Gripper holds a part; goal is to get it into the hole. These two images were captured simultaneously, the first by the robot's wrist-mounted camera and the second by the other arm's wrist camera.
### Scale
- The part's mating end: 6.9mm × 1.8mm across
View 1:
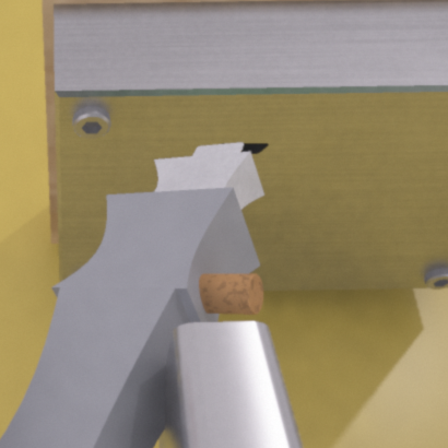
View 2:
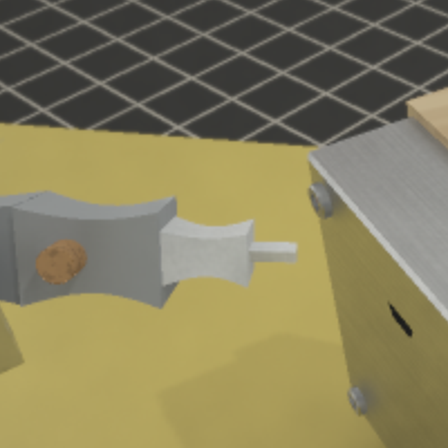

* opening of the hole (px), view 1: [243, 148]
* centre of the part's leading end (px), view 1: [222, 149]
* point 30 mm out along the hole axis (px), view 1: [269, 313]
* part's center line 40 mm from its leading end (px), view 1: [115, 366]
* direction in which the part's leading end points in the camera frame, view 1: [0.40, -0.68, 0.61]
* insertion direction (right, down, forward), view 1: [-0.02, -0.85, 0.53]
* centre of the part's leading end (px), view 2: [296, 253]
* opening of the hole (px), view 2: [400, 321]
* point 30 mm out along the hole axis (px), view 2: [209, 402]
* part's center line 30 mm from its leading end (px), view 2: [67, 246]
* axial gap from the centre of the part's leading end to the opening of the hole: 11.5 mm
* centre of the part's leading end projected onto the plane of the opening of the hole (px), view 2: [370, 225]
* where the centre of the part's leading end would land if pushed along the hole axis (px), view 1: [213, 88]

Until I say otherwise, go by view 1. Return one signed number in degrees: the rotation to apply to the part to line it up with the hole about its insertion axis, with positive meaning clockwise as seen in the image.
26

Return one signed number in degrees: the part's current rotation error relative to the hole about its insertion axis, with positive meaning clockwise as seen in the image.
-26

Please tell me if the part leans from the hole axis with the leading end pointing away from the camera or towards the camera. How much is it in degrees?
away, 16°

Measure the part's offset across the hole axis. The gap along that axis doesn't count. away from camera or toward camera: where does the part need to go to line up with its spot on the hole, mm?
away from camera, 14.8 mm

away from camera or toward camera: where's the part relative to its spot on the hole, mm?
toward camera, 14.8 mm

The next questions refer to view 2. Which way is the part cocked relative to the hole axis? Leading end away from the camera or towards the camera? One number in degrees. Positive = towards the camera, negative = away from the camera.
+13

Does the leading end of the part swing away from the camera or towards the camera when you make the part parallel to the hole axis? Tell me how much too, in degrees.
away, 13°

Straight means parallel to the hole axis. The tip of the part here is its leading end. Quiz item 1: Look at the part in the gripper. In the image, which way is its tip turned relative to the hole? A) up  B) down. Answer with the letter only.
B

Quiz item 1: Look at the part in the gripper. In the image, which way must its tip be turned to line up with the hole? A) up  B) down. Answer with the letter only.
A
